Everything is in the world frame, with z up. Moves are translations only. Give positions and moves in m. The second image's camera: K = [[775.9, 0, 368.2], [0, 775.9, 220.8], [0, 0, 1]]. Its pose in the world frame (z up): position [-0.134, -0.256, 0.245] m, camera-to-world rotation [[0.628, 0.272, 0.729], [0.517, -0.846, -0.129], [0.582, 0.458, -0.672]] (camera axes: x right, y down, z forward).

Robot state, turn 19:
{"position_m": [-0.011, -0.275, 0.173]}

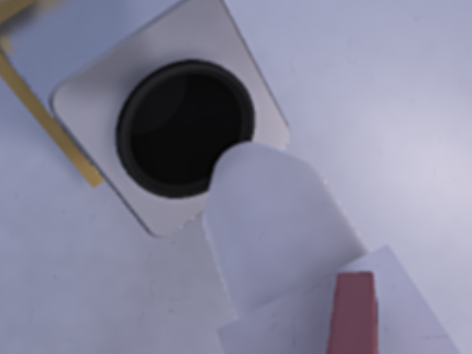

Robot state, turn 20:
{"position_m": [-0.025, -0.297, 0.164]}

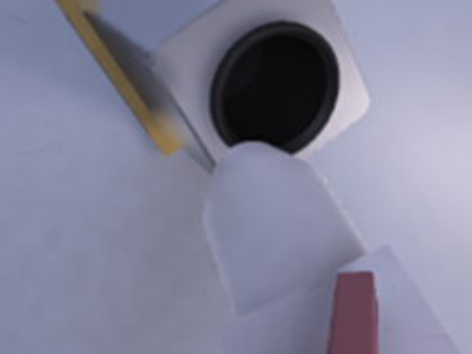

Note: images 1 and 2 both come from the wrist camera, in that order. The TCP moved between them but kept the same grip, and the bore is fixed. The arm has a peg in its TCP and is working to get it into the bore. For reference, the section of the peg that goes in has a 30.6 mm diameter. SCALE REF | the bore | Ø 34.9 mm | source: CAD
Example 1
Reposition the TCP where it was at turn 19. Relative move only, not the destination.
[0.014, 0.022, 0.009]
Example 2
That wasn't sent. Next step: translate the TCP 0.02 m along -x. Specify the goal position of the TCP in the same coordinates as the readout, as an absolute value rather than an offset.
[-0.045, -0.297, 0.164]
